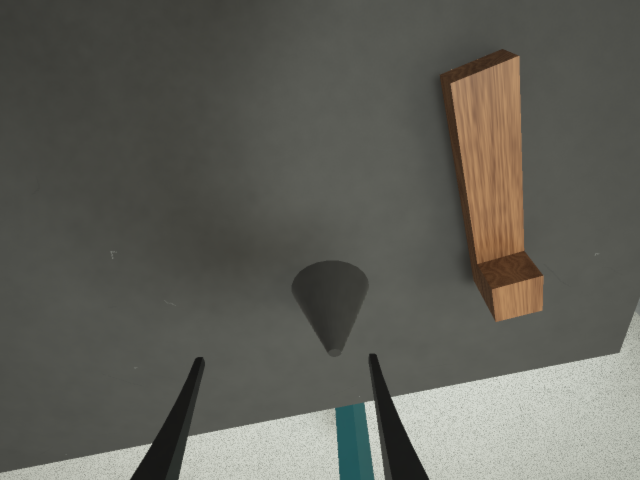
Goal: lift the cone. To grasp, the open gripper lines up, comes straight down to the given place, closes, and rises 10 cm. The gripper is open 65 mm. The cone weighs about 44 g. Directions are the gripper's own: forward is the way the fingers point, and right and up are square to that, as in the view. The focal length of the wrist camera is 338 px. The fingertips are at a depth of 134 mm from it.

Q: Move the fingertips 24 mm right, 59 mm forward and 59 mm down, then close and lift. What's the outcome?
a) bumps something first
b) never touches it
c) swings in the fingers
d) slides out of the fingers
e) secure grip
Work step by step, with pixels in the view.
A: Open fingertips: (283, 328) and (384, 326)
Their height above the table: 33 mm
Way in: clear.
The fingers overlap it by 19 mm from their tips.
Width at the pads: 24 mm
Once gripped, the pads press on it about 25° from head-on.
Weight: about 44 g
Center of mass: (331, 305), 0 mm horizontally from the middle of where it's gripped
The pads can hold that.
Answer: e

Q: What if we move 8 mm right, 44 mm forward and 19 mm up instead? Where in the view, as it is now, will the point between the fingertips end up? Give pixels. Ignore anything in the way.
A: (306, 249)

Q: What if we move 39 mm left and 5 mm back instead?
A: (184, 372)

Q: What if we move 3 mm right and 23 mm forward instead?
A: (295, 311)

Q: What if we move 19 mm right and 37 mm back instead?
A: (342, 462)
